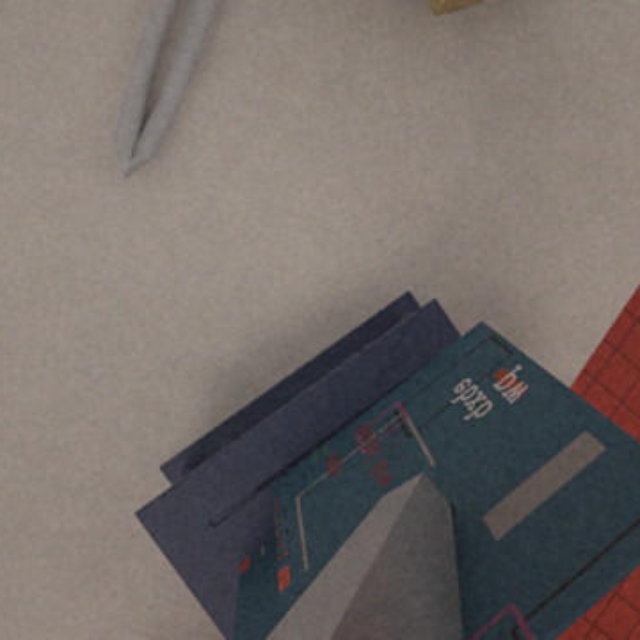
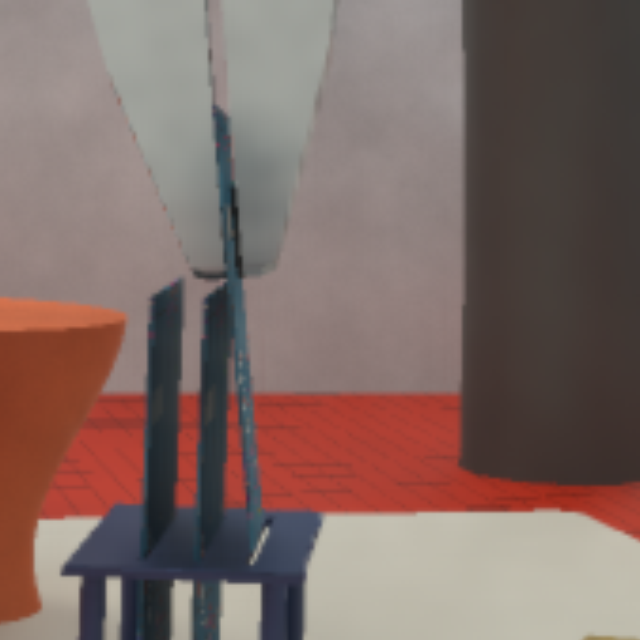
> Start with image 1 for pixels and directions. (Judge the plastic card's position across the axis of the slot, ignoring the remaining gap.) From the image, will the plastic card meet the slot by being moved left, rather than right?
Yes
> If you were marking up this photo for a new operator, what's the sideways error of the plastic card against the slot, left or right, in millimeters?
Right, 11.3 mm
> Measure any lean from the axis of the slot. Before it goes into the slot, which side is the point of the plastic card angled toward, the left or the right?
It's angled toward the left.
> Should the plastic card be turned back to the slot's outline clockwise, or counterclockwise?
clockwise
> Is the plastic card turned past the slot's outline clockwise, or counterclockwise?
counterclockwise
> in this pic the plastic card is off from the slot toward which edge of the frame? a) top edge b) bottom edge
a
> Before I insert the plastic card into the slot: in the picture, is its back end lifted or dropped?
Dropped
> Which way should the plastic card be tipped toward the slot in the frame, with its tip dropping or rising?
dropping
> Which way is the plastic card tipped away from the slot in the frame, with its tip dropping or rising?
rising
